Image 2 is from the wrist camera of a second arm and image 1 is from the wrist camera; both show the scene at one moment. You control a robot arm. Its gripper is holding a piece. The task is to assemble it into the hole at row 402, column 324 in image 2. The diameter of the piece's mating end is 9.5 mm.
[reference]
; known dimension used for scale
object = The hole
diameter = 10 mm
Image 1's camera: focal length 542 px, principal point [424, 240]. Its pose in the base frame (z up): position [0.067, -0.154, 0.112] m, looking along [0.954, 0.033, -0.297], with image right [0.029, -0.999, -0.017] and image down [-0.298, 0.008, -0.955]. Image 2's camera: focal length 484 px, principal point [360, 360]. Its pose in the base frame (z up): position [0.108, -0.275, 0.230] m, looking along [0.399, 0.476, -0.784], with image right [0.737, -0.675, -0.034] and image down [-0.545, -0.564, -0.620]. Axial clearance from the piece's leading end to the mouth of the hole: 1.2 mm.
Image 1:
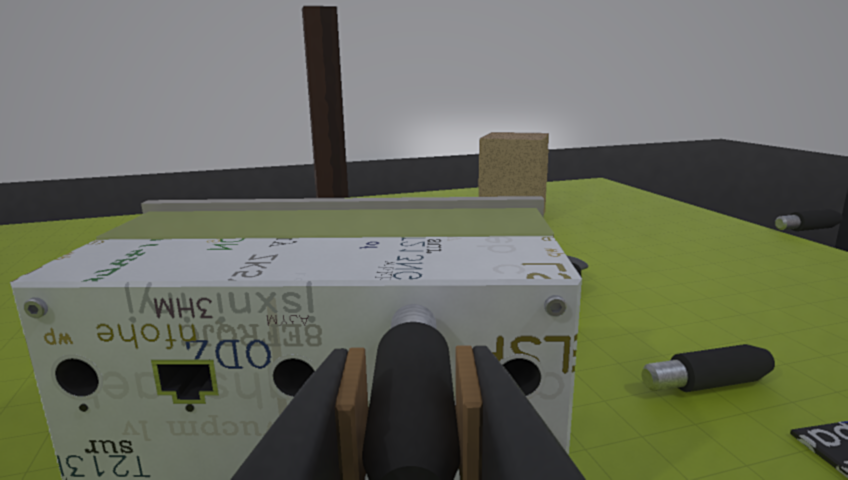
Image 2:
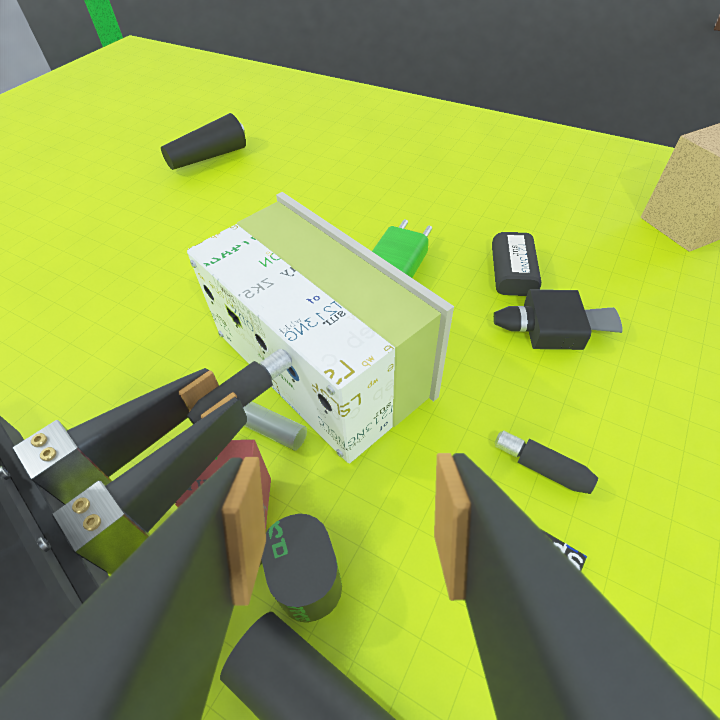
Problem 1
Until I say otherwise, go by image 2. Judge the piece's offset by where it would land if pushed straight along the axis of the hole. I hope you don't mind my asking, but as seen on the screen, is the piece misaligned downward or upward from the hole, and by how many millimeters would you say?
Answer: Upward, 27.0 mm

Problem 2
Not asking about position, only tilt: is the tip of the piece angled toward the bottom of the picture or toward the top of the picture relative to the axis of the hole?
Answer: up

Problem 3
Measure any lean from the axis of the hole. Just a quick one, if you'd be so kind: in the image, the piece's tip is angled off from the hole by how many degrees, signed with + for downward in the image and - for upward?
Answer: -2°

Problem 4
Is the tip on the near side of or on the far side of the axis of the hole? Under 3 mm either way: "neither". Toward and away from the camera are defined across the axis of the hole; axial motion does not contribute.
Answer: neither

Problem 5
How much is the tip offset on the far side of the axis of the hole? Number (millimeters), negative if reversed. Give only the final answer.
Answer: 0.6

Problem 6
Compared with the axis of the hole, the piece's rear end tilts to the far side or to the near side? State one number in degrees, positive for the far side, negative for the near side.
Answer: -1

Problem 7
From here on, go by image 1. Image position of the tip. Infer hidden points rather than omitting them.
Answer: [413, 321]

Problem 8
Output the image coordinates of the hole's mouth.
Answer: [518, 377]

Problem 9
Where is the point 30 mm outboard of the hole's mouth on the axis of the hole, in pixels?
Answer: [543, 474]

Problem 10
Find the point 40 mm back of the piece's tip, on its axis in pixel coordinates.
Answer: [411, 445]

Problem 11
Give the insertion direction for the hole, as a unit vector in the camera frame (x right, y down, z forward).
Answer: [0.03, -0.30, 0.95]

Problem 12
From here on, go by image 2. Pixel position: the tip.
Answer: [287, 355]

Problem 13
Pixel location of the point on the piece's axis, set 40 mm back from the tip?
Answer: [213, 409]

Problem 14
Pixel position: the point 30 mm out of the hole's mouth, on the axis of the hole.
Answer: [271, 443]

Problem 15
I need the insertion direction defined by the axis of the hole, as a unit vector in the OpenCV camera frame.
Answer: [0.74, -0.55, 0.40]

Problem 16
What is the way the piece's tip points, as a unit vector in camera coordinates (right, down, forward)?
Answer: [0.71, -0.57, 0.42]

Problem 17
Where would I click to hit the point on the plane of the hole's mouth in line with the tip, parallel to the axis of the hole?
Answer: [289, 354]

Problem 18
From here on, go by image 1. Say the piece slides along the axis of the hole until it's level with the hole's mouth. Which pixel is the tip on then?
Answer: [414, 319]
